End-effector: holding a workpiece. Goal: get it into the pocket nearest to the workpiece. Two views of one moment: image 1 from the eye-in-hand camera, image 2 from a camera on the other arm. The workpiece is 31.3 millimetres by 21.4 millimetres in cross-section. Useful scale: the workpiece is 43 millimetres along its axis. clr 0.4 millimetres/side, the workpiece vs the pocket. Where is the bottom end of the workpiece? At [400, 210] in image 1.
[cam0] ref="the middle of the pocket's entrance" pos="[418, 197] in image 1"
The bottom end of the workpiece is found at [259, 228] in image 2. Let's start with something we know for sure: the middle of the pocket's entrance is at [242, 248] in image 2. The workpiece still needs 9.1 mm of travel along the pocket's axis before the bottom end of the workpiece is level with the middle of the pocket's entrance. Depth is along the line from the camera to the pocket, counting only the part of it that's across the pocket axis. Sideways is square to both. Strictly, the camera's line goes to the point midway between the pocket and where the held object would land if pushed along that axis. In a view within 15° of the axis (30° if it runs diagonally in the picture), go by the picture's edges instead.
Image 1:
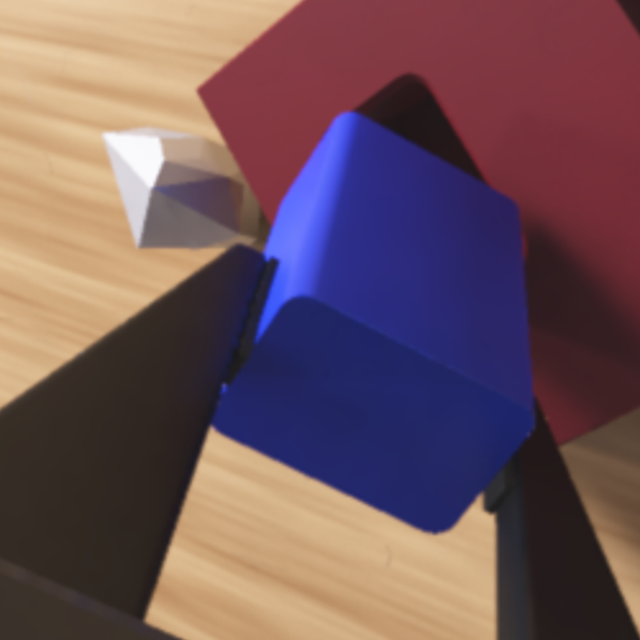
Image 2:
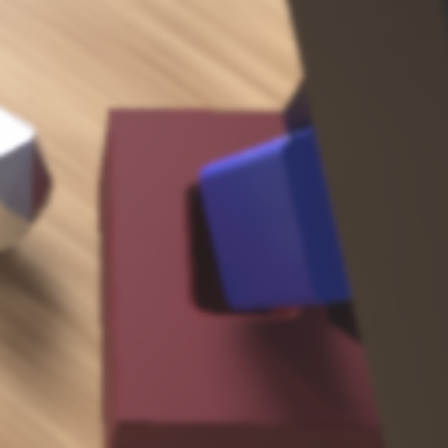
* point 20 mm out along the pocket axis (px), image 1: [349, 233]
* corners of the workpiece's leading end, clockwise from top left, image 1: [344, 105], [526, 206], [451, 308], [274, 214]
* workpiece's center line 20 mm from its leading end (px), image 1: [388, 292]
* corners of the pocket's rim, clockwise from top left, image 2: [189, 186], [288, 187], [298, 313], [195, 311]
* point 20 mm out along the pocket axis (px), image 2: [260, 197]
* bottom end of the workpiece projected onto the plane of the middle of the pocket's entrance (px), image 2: [251, 250]
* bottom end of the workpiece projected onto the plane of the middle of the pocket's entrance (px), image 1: [428, 195]
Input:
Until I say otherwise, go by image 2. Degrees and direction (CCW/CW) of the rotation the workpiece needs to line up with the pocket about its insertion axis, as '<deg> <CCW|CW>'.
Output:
19 CW
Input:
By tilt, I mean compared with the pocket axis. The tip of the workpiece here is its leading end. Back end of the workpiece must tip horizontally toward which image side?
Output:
Left
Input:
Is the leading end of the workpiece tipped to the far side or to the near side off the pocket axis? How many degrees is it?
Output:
22° to the far side
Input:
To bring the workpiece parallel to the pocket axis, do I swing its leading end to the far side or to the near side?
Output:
near side
